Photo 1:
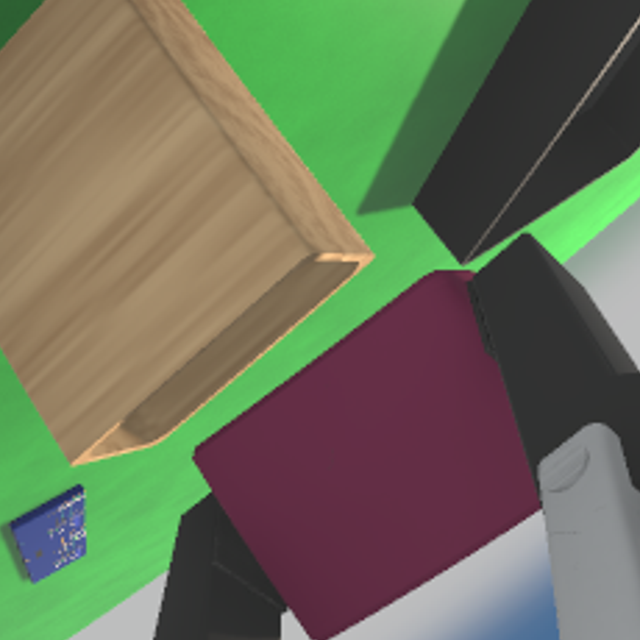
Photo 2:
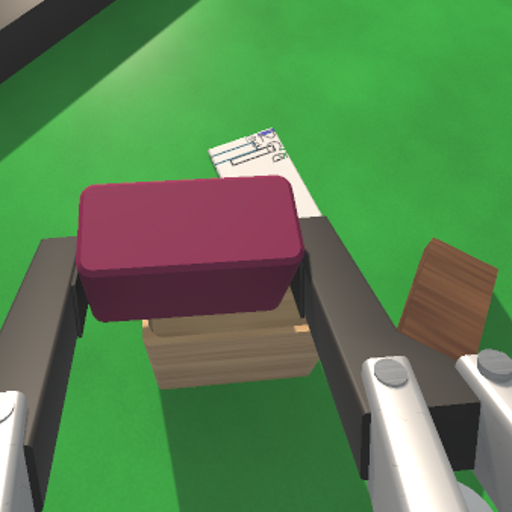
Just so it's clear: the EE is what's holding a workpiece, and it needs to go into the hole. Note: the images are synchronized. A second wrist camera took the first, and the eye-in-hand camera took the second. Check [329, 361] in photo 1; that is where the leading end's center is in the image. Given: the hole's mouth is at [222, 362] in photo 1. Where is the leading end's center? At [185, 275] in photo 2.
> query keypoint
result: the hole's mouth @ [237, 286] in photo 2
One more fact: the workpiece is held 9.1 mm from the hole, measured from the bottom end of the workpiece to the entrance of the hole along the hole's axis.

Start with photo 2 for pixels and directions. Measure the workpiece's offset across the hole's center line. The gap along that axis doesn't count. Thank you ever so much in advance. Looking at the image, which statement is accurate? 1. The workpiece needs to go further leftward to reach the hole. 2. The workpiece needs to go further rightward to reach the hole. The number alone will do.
2

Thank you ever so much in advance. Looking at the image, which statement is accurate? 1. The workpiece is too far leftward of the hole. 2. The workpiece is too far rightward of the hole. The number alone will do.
1

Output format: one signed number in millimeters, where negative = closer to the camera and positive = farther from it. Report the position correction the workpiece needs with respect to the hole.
1.1

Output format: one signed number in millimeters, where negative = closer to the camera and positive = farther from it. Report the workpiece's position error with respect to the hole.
-1.1

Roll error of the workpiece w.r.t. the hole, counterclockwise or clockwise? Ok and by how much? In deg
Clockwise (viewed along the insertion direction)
0°
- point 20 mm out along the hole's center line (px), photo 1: [310, 484]
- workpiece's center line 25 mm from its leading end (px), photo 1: [440, 523]
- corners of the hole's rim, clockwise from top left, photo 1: [78, 461], [306, 260], [367, 261], [158, 441]
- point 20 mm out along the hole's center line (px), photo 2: [242, 255]
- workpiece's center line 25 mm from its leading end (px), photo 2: [189, 231]
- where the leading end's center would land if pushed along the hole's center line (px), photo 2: [186, 288]
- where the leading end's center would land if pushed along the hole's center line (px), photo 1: [288, 306]
